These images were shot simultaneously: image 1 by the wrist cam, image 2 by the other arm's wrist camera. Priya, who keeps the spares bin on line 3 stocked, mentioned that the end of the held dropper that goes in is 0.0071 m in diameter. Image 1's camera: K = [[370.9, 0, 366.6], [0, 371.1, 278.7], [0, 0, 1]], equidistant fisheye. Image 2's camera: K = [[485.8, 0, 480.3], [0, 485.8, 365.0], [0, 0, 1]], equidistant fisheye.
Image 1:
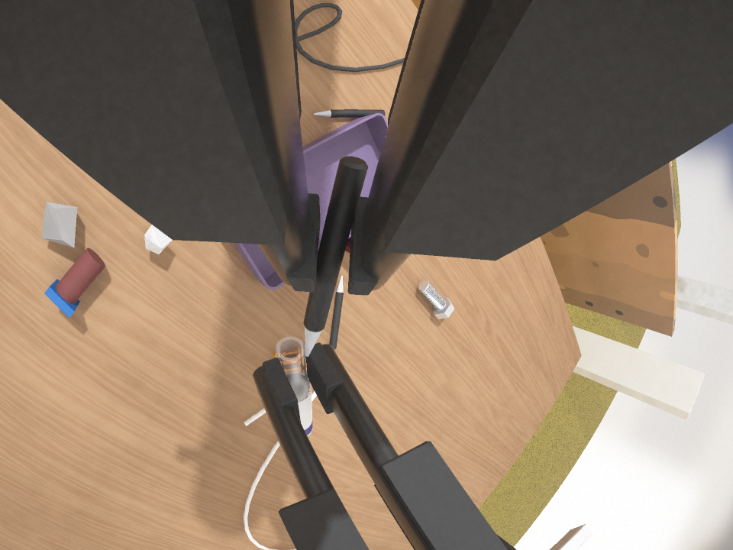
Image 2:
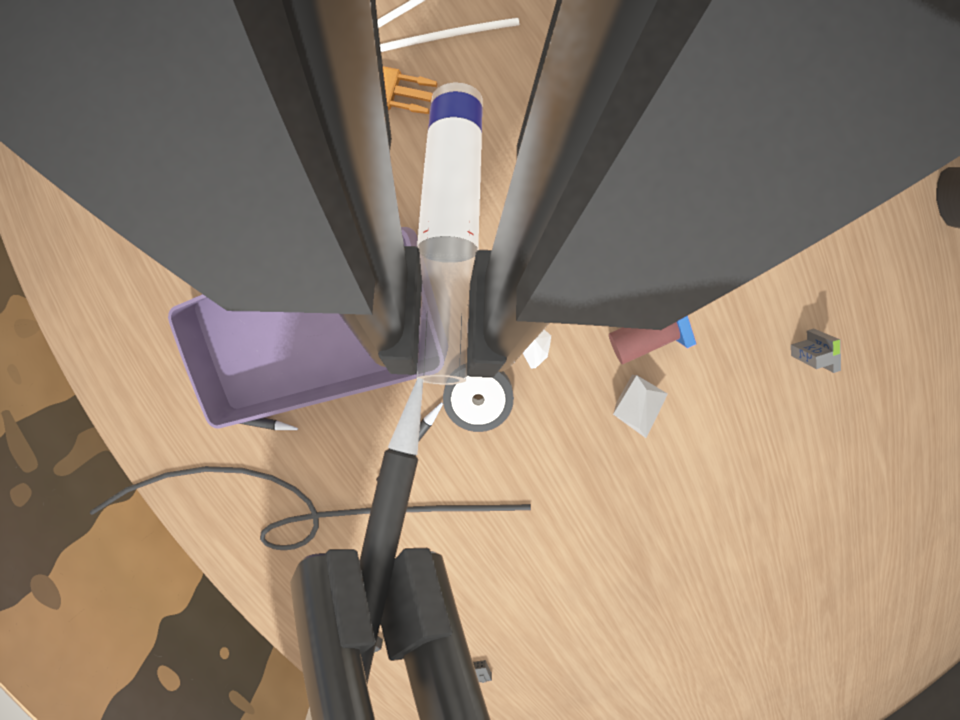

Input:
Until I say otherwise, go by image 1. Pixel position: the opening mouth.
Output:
(290, 348)
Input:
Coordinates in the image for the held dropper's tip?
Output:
(307, 355)
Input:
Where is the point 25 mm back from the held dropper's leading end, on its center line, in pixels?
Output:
(317, 311)
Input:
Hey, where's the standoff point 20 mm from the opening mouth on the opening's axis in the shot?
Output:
(287, 319)
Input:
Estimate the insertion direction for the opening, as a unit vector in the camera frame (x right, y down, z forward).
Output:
[-0.11, 0.69, 0.71]
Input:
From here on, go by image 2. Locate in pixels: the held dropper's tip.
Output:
(420, 378)
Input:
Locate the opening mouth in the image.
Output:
(441, 380)
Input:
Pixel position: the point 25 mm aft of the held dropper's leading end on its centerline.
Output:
(395, 482)
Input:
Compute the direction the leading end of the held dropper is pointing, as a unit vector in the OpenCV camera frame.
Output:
[0.23, -0.96, 0.16]
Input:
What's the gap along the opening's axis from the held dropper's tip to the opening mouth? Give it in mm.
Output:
1.1 mm
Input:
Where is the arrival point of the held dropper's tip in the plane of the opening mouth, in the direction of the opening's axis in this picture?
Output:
(420, 374)
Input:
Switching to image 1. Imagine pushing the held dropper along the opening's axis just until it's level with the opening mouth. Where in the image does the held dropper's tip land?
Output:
(307, 356)
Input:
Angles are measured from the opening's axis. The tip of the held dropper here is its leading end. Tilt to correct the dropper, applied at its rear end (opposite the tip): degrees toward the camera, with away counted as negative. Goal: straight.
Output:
7°
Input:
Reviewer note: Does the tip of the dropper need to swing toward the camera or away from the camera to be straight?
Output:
The tip needs to swing 7° away from the camera.
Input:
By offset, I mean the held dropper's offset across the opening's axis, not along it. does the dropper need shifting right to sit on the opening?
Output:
no
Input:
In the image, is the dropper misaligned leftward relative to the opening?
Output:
No
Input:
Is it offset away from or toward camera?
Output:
Toward
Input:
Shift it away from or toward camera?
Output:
Away
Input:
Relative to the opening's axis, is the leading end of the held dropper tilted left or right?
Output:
left
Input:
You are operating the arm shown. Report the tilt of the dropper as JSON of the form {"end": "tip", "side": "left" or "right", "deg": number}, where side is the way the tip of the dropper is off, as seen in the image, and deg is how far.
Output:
{"end": "tip", "side": "left", "deg": 10}
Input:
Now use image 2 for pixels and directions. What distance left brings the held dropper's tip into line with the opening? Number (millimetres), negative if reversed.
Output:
-5.1
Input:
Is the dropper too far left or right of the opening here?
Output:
left
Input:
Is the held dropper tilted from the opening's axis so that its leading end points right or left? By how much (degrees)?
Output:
12° right
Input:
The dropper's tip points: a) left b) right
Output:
b
